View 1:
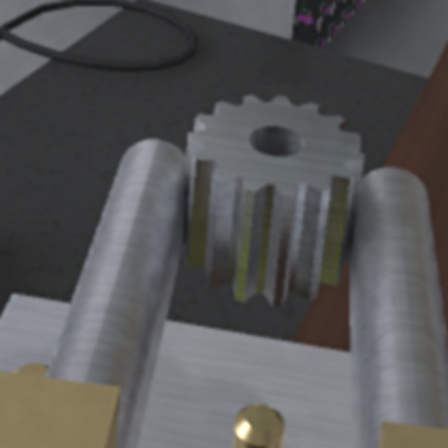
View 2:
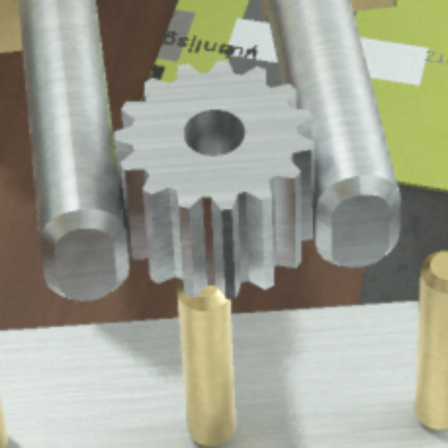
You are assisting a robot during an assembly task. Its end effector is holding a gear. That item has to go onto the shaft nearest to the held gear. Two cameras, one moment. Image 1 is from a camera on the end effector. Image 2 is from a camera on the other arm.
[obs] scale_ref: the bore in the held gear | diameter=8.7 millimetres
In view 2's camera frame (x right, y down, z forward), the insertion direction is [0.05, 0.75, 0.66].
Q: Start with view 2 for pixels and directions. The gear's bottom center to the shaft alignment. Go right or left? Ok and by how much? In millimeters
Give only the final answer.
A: 3 mm left
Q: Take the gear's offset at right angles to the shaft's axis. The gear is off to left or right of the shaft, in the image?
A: Right
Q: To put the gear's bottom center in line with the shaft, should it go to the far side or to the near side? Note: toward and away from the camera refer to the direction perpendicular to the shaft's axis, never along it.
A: Far side
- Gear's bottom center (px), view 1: [265, 244]
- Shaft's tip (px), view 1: [260, 416]
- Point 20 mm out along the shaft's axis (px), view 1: [271, 315]
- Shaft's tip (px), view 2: [203, 283]
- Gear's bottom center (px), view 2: [218, 222]
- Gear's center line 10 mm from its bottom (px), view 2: [216, 176]
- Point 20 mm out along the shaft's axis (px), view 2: [198, 200]
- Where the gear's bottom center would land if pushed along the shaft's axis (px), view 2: [224, 329]
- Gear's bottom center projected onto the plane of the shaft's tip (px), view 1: [252, 371]
